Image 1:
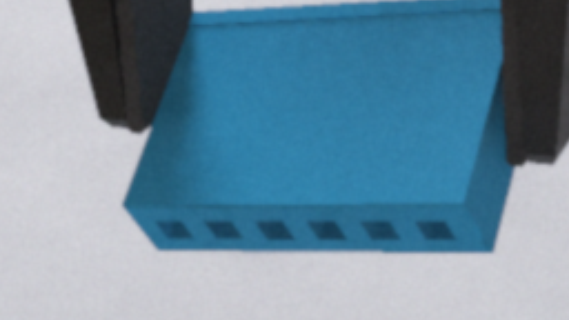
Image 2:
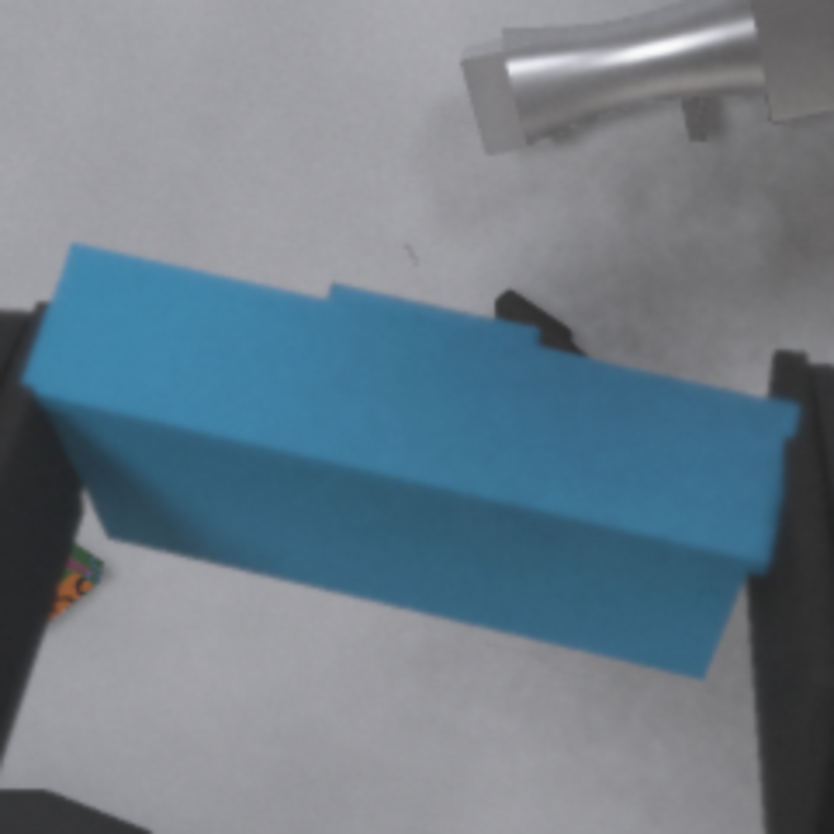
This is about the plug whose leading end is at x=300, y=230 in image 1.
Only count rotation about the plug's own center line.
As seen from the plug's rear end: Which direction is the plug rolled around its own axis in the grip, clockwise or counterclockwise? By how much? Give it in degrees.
Clockwise, 10°
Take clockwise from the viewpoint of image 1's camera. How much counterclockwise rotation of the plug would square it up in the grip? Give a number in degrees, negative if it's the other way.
-10
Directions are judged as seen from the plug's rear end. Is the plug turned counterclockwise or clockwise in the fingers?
Clockwise
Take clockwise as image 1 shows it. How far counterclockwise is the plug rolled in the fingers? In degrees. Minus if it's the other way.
10
